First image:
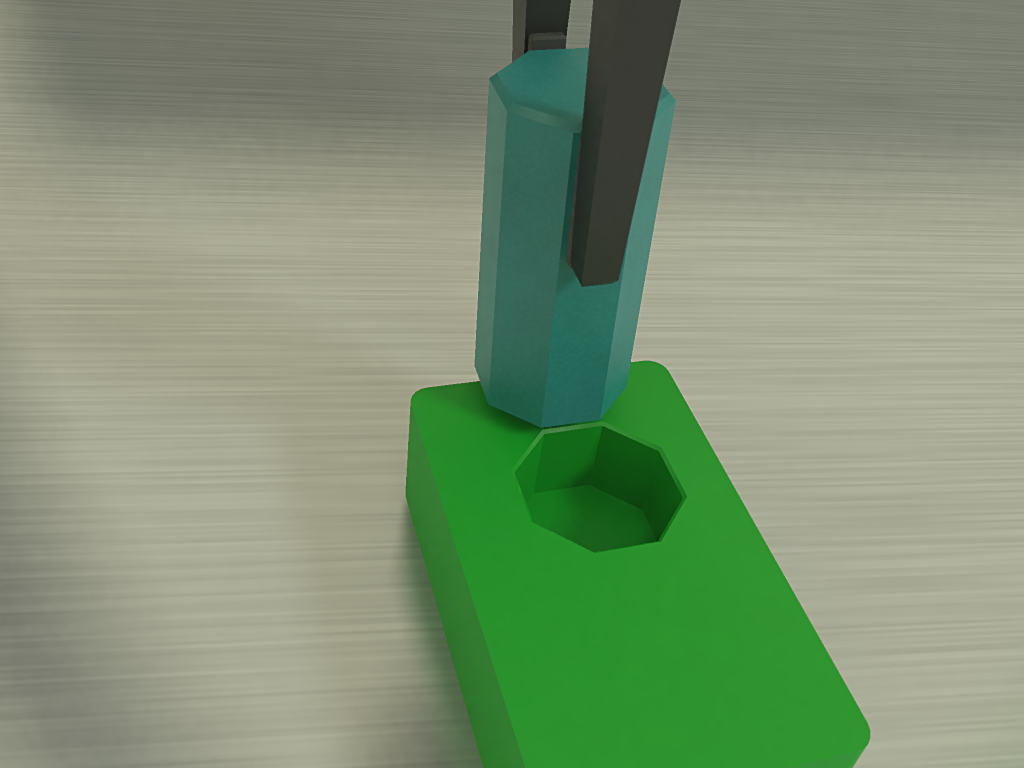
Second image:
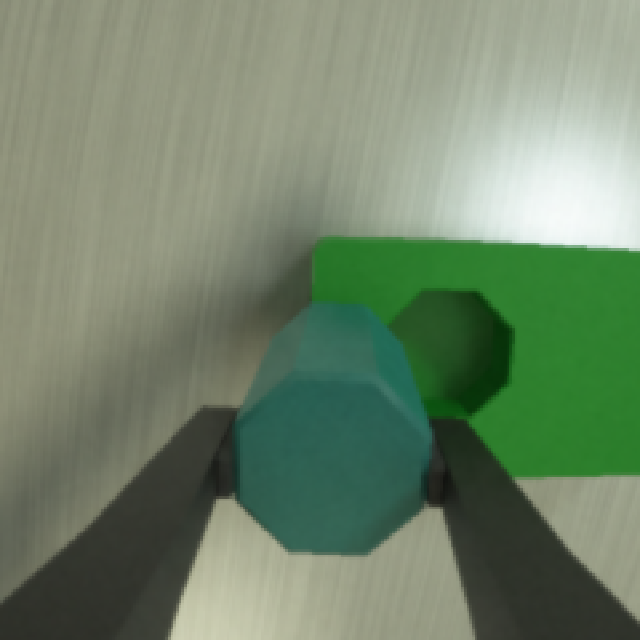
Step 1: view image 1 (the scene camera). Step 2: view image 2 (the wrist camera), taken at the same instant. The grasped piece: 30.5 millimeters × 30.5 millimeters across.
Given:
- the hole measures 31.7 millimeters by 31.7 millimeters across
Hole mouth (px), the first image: (599, 483)
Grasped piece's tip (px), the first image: (549, 380)
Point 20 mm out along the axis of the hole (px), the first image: (616, 412)
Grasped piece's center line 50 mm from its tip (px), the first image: (572, 176)
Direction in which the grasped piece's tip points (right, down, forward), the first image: [-0.06, 0.76, 0.65]
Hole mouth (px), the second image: (448, 355)
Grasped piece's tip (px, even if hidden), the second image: (335, 365)
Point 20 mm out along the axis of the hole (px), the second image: (464, 373)
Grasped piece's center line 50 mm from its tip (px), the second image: (332, 432)
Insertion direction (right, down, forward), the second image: [-0.09, -0.25, 0.97]
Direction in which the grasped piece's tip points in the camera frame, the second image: [-0.03, -0.28, 0.96]
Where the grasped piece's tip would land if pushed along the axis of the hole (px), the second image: (335, 363)
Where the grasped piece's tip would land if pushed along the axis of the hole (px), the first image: (547, 391)
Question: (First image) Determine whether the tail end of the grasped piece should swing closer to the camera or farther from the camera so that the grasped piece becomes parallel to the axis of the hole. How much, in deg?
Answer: Closer, 1.8°
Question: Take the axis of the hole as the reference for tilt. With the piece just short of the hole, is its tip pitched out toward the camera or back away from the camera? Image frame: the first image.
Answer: Out toward the camera
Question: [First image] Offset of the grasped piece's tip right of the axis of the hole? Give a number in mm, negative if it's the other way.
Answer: -14.3
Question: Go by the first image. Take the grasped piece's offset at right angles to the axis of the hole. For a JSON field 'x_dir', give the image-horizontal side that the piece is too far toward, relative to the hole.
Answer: left
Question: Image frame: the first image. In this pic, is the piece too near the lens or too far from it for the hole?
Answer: Too far
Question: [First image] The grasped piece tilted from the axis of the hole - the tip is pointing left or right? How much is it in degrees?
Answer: Right, 2.8°
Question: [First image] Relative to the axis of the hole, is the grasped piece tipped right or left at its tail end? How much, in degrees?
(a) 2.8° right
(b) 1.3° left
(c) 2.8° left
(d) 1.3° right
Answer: c
